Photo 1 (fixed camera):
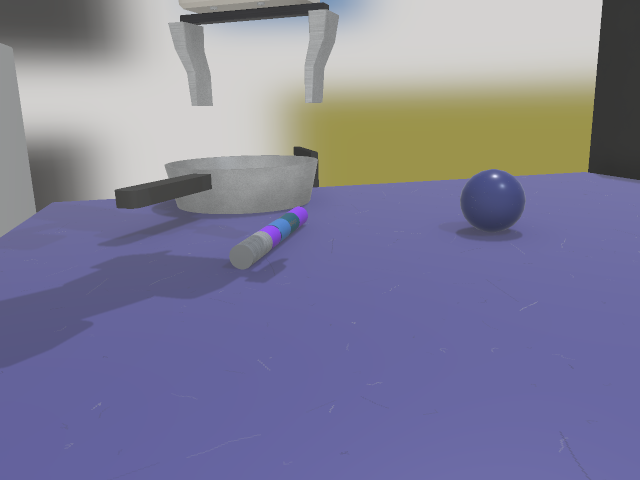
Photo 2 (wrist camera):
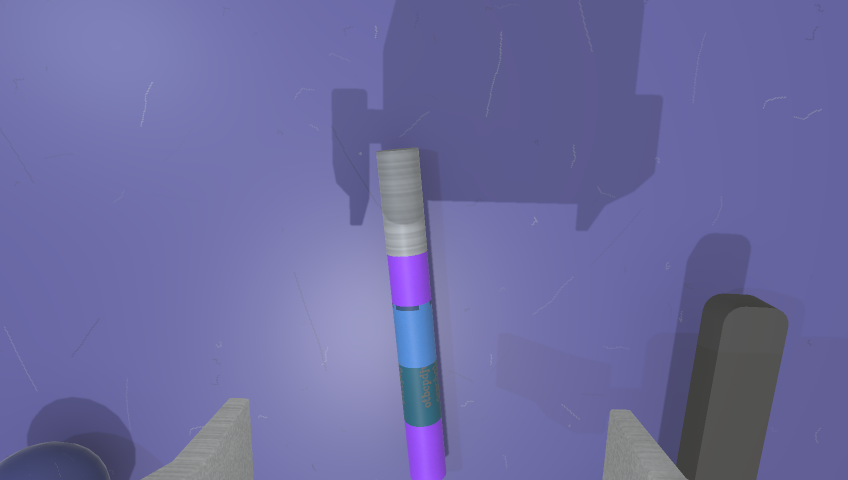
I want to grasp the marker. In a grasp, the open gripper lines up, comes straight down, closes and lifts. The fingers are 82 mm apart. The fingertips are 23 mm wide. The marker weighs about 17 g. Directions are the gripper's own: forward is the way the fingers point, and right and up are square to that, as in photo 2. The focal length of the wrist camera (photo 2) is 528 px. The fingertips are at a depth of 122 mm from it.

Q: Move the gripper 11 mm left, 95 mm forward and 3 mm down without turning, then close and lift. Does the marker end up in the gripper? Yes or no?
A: Yes

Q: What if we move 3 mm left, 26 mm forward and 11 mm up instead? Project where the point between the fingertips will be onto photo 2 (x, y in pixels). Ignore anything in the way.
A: (420, 356)

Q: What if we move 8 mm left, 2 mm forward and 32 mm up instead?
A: (394, 312)
